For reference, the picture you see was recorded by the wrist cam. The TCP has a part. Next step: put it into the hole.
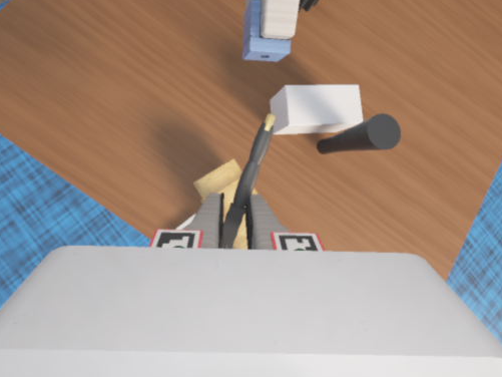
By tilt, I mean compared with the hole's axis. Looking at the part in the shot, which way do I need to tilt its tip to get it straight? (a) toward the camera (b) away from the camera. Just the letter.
a
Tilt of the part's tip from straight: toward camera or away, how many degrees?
Away, 5°
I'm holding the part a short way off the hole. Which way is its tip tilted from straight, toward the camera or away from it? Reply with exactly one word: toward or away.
away
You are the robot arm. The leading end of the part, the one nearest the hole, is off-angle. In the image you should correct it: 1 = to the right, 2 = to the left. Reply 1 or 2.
2
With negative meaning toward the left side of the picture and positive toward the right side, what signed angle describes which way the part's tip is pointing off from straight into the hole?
+18°
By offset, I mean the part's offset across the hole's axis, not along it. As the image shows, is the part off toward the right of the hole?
Yes
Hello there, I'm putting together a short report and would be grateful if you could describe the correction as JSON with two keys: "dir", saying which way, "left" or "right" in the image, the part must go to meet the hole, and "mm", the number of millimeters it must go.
{"dir": "left", "mm": 4.2}
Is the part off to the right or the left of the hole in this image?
The right
